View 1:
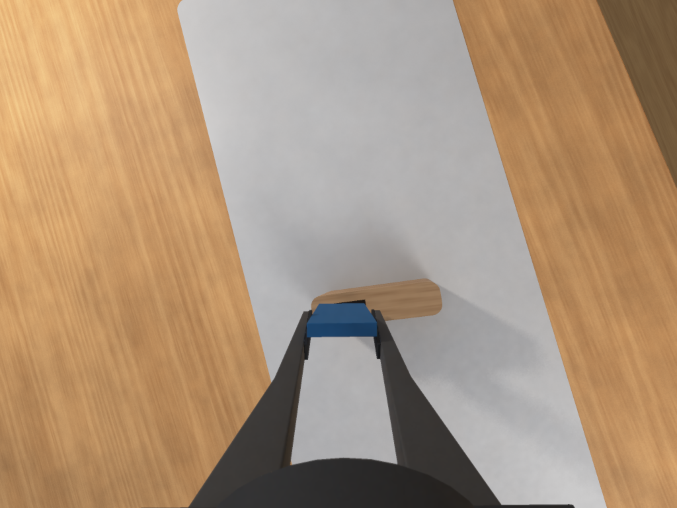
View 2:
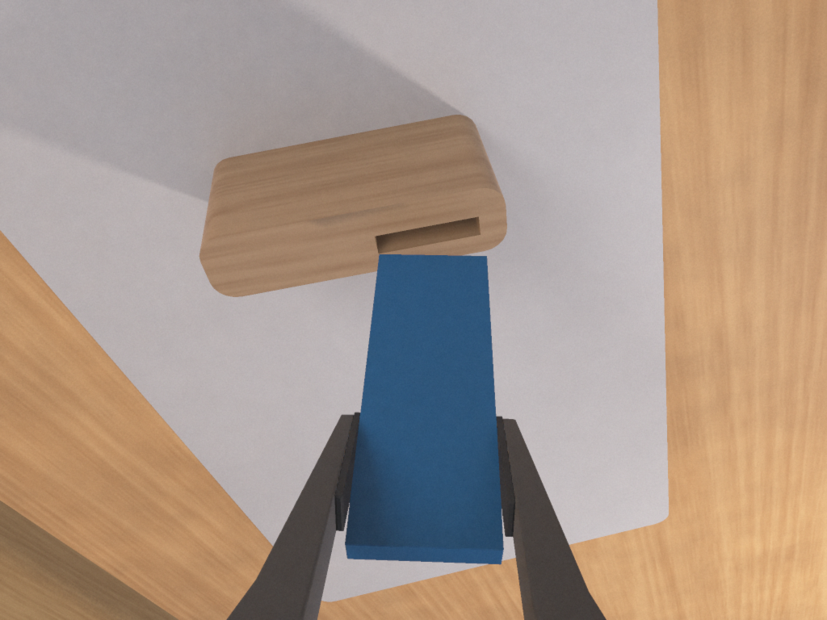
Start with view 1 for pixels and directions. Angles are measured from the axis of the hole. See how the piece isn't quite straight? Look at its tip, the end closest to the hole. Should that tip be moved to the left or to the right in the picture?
Right
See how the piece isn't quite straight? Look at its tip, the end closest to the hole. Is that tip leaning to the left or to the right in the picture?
Left
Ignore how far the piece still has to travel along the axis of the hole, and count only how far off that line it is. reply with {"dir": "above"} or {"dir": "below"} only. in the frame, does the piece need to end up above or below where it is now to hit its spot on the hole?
{"dir": "below"}
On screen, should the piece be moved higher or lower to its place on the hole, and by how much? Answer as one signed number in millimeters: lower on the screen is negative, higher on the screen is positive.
-1 mm
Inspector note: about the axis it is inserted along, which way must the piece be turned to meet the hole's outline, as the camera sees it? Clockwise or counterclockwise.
counterclockwise
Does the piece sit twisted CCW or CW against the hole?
It sits twisted 7° CW.
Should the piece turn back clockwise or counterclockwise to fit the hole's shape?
counterclockwise
